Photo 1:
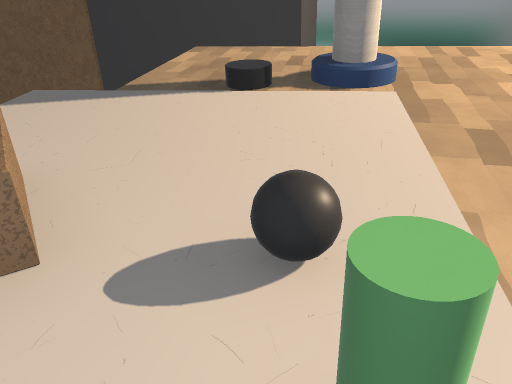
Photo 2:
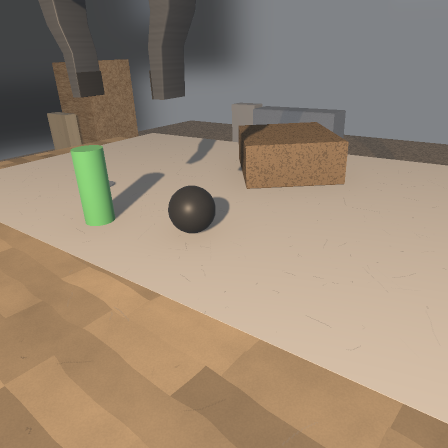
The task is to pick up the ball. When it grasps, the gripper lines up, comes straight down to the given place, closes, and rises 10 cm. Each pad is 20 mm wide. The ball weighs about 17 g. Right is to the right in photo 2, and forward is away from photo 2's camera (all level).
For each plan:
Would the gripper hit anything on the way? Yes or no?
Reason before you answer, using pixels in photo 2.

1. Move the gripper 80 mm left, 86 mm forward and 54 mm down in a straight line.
Path of the gripper's tip: (126, 96) to (69, 154)
Height above the table: 108 mm to 54 mm
After 107 mm, a finger hits the cylinder at (96, 151).
Answer: Yes
